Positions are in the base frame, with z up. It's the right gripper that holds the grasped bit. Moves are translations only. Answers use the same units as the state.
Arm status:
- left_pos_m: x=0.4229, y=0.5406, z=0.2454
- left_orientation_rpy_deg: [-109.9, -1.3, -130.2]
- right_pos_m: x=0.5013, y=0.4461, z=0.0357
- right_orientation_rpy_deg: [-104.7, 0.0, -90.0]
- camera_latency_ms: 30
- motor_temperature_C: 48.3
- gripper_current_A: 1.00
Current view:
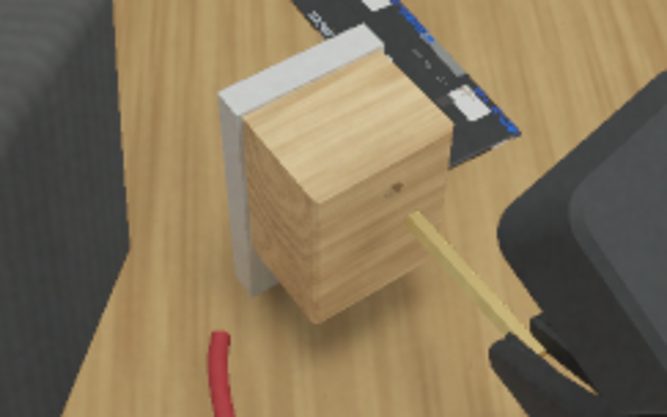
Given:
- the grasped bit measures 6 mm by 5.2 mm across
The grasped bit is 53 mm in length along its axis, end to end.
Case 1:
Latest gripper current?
1.00 A

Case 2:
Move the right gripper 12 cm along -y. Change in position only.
x=0.0000, y=-0.1200, z=0.0000
